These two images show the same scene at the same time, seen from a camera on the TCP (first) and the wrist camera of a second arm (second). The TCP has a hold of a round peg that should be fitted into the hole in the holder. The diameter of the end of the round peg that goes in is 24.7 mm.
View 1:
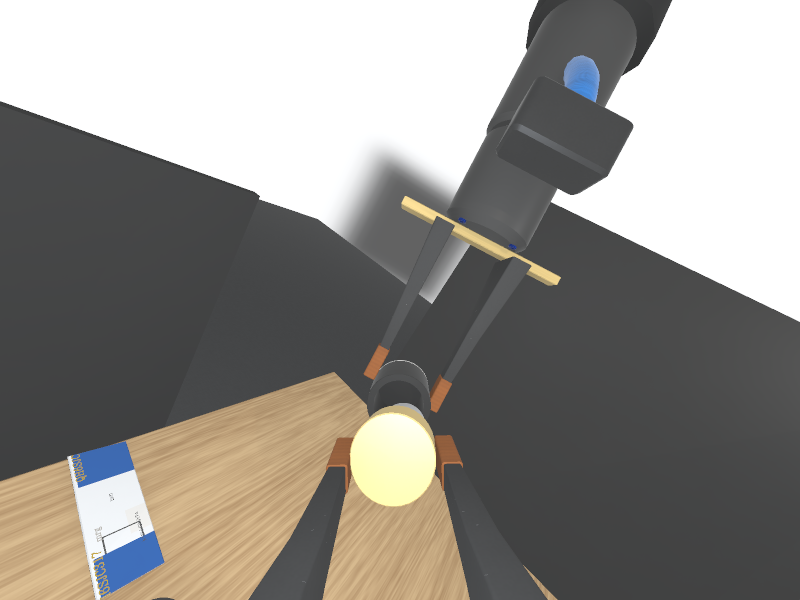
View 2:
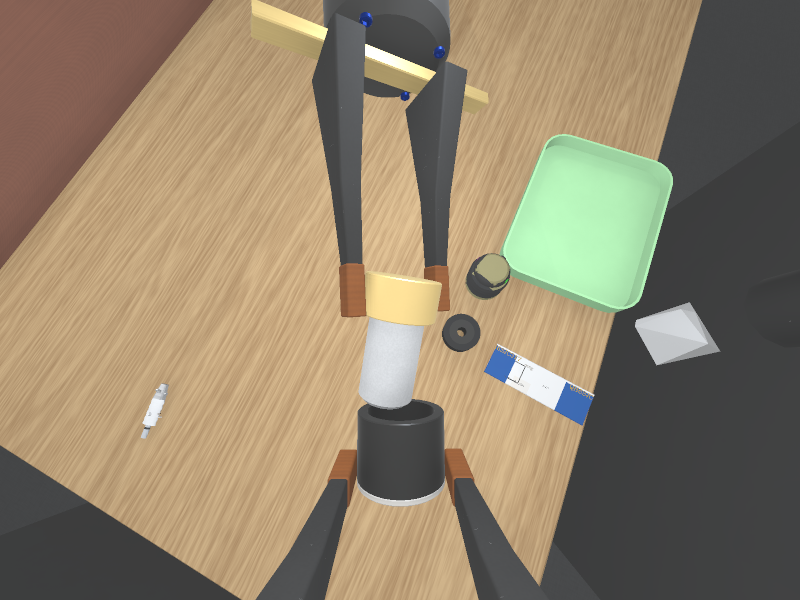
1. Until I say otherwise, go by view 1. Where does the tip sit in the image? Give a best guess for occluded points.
[403, 424]
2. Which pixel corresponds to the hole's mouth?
[398, 405]
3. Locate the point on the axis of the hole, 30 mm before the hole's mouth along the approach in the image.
[395, 431]
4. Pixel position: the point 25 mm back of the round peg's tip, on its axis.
[399, 436]
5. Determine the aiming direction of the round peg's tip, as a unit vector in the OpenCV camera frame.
[0.09, 0.18, 0.98]
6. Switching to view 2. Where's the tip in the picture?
[384, 397]
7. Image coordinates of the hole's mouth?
[400, 409]
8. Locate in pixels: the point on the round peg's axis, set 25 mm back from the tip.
[392, 345]
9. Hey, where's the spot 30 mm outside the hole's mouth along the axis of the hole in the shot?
[400, 340]
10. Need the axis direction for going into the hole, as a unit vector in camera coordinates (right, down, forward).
[0.00, 1.00, -0.07]
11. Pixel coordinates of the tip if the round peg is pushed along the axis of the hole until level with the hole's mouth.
[384, 404]
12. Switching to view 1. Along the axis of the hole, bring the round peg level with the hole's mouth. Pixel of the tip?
[404, 422]
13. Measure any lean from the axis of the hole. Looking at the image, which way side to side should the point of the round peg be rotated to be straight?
Left
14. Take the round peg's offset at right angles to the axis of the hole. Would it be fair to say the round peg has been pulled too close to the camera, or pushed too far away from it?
pushed
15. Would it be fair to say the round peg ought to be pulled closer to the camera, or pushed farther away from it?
pulled
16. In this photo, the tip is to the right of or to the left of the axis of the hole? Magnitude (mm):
3.9 mm right
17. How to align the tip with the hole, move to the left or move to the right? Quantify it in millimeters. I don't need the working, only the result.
3.9 mm left
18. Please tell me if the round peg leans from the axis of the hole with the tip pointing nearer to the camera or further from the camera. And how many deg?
14 degrees further
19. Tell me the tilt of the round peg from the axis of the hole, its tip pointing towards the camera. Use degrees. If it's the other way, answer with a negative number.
-14
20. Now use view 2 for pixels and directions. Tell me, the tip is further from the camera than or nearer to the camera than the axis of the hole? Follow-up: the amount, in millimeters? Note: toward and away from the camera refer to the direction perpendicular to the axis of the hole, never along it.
7.7 mm further
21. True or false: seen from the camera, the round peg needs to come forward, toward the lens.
True
